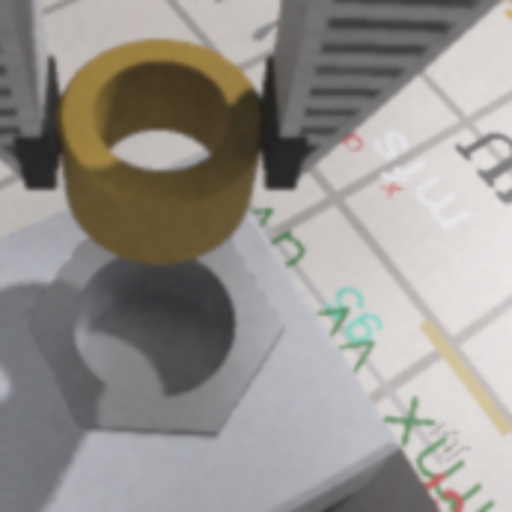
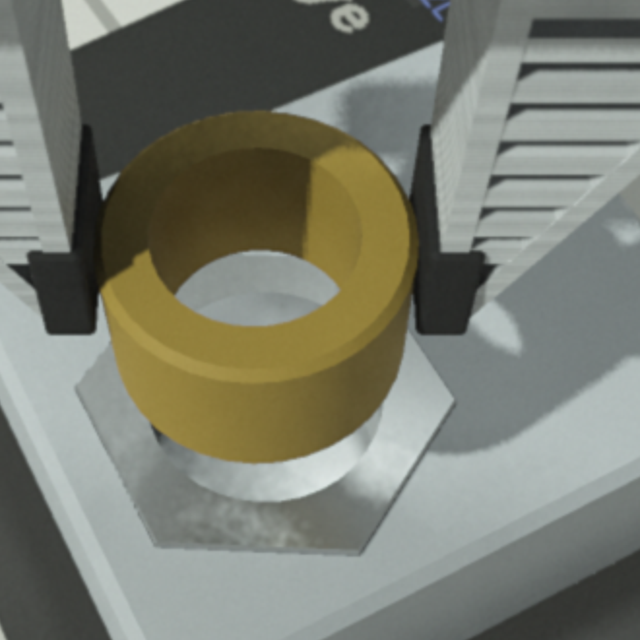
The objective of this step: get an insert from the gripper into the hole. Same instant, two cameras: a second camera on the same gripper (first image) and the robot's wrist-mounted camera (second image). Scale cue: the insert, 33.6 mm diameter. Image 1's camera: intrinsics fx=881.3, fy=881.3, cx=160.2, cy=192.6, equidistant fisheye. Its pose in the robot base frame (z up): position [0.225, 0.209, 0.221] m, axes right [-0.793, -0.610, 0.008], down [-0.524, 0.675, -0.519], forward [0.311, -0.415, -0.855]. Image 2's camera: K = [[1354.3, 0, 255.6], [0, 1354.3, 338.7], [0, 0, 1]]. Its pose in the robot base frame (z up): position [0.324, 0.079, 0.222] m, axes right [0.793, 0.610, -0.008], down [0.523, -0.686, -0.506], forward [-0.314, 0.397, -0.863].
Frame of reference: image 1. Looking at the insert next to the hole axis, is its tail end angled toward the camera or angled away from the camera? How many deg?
1 degree away
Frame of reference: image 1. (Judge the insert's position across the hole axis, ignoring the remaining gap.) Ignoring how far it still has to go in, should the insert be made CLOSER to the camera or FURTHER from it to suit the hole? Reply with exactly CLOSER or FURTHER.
CLOSER
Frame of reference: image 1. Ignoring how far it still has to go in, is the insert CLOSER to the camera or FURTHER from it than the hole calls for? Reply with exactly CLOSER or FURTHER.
FURTHER
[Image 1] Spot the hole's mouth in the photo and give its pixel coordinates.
(154, 321)
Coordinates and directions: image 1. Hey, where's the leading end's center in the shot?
(158, 180)
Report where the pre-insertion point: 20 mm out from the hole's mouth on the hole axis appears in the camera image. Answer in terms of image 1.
(154, 279)
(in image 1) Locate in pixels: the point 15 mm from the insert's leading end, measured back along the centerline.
(160, 130)
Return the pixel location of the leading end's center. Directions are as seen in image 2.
(258, 330)
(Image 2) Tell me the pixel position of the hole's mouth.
(264, 392)
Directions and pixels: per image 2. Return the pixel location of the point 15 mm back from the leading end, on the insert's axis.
(256, 260)
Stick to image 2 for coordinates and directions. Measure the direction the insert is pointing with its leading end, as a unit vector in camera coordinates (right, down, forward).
[0.02, 0.49, 0.87]
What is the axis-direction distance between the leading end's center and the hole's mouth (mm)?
36.6
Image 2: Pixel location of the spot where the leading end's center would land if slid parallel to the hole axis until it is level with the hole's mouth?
(260, 465)
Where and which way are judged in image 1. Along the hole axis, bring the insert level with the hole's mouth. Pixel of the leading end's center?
(157, 271)
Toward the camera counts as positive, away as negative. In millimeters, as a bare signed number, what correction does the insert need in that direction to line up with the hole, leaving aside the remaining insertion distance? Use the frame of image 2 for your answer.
-11.5
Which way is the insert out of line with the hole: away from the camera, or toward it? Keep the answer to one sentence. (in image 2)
It is out of line toward the camera.
